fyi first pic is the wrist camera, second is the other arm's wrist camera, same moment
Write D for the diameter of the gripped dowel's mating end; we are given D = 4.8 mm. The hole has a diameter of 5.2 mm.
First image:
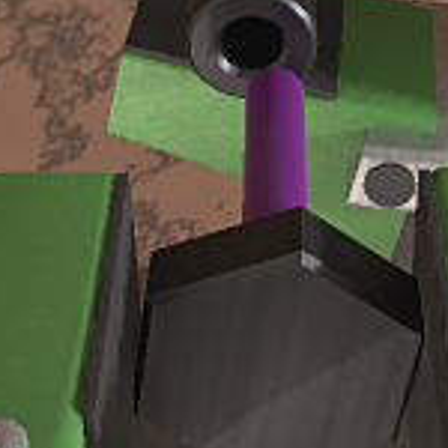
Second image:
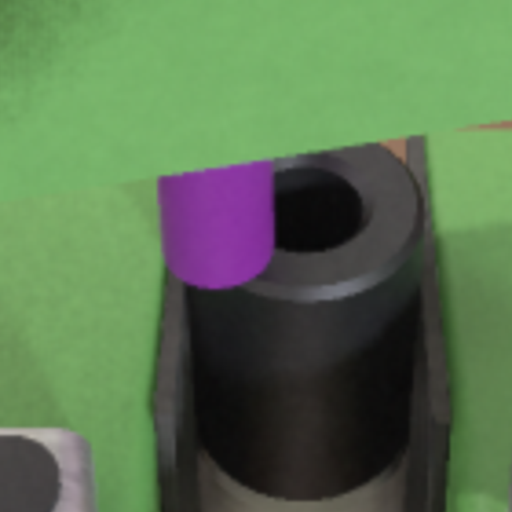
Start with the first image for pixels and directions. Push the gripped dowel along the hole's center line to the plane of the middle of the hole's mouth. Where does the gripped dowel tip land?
(274, 90)
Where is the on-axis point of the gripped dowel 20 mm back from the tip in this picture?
(275, 258)
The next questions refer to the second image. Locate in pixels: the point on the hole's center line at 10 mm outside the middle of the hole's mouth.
(306, 26)
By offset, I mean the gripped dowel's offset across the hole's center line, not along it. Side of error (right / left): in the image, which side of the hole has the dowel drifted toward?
Left
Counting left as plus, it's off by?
3.8 mm
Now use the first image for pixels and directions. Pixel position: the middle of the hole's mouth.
(251, 47)
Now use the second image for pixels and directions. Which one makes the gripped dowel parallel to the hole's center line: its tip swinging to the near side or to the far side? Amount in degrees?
0°
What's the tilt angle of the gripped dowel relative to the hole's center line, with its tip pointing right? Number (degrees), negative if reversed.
0
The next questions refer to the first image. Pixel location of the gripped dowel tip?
(274, 91)
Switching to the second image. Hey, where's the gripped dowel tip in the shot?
(217, 244)
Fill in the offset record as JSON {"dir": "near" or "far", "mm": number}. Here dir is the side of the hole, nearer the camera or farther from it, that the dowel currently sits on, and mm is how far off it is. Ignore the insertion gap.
{"dir": "near", "mm": 2.7}
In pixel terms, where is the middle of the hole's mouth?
(304, 200)
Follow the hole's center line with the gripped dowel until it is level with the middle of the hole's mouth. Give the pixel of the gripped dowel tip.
(217, 247)
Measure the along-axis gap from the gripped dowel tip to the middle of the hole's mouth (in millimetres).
0.2
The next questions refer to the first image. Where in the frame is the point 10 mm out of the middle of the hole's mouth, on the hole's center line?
(250, 121)
